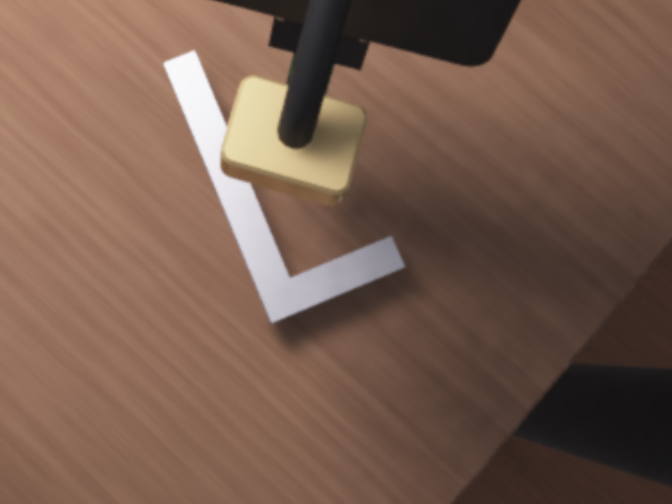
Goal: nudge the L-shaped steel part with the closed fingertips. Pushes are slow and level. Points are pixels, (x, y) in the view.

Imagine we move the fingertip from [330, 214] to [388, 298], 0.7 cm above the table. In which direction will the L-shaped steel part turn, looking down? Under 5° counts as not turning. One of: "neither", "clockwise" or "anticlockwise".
clockwise
